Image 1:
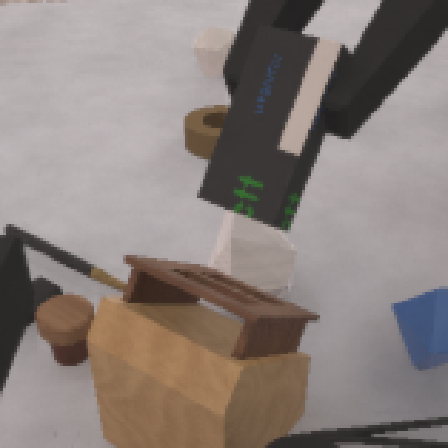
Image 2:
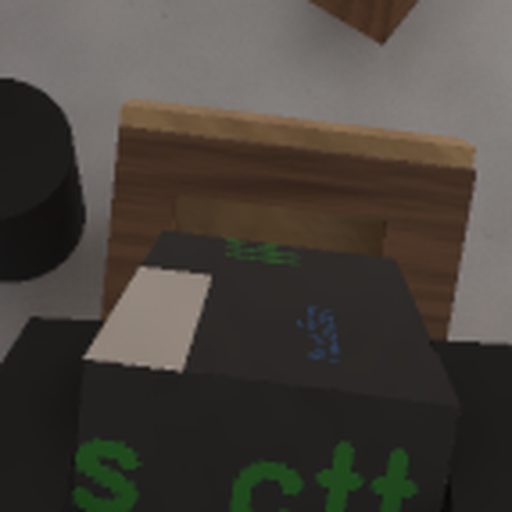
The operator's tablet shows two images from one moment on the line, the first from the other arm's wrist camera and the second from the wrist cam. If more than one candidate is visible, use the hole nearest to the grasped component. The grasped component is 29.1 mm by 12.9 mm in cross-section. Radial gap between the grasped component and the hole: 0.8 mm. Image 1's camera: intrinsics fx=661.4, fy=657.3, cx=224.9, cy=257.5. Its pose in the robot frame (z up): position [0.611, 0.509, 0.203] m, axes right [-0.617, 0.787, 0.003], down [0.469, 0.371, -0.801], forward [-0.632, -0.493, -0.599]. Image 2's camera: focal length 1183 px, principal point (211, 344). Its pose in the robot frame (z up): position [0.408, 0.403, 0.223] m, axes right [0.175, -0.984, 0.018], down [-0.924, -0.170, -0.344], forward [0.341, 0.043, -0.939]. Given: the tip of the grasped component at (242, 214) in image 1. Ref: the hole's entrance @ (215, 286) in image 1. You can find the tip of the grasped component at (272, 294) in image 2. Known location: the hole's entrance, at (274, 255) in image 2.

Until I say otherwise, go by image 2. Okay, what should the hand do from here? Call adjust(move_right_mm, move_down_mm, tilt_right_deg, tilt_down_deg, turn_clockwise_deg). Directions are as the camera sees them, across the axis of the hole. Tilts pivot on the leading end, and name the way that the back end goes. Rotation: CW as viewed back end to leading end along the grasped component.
adjust(0.0, 0.0, 0, 0, 0)
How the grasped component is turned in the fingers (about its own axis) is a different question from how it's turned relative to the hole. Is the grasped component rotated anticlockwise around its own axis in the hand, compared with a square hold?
No
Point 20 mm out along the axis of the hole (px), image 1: (236, 229)
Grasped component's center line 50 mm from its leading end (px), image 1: (297, 66)
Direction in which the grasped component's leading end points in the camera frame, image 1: [-0.34, 0.93, 0.11]
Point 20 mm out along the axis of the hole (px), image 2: (273, 285)
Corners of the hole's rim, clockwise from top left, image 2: (175, 194), (386, 220), (371, 316), (165, 290)
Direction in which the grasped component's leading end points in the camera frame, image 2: [0.06, -0.26, 0.96]
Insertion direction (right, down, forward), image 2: [0.06, -0.27, 0.96]
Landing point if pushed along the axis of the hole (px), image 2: (274, 255)
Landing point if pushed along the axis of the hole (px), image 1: (215, 286)
